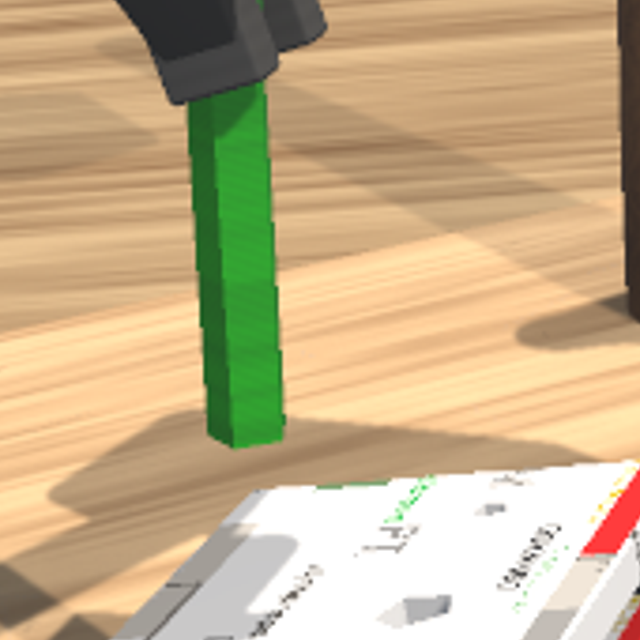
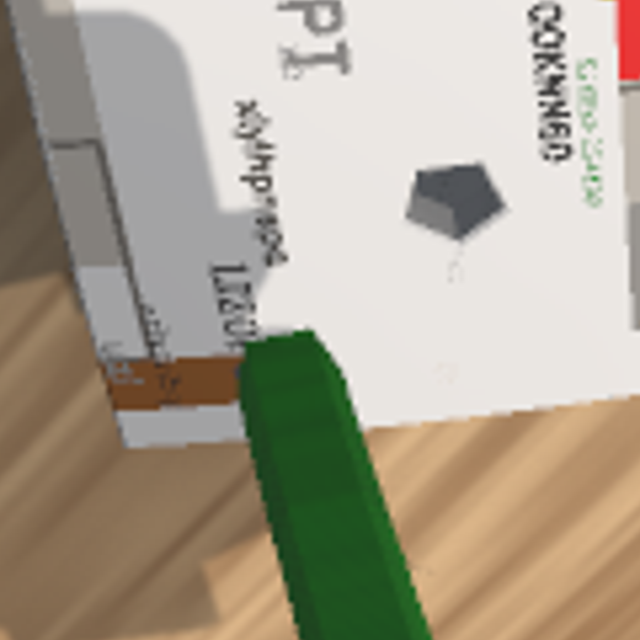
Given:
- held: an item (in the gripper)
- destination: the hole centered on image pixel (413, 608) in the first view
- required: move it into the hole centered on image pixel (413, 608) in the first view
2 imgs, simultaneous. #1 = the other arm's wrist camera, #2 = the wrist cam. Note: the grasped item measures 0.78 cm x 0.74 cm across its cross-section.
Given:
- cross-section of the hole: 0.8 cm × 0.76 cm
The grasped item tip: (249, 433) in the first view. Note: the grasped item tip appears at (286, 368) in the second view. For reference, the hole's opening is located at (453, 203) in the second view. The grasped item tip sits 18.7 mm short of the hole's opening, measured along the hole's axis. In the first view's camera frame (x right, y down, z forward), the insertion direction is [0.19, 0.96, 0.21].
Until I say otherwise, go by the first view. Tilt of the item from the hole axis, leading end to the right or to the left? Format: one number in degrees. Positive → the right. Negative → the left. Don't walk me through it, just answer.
-9

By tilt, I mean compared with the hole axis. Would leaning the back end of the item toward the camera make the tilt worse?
Yes

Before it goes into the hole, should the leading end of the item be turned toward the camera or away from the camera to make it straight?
toward

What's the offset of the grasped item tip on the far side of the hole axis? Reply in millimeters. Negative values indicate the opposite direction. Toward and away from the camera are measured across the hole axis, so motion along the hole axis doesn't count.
6.8

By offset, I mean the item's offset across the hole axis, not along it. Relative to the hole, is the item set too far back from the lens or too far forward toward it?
Too far back from the lens, 6.8 mm.
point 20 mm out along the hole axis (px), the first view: (370, 414)
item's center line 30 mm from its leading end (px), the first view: (231, 136)
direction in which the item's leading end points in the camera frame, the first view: [0.02, 0.97, 0.25]
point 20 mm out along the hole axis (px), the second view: (477, 370)
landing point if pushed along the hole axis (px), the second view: (285, 211)
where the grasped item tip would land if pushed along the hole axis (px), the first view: (291, 611)

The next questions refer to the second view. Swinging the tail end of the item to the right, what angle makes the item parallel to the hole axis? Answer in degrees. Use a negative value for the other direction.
-10

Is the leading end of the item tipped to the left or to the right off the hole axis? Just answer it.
left
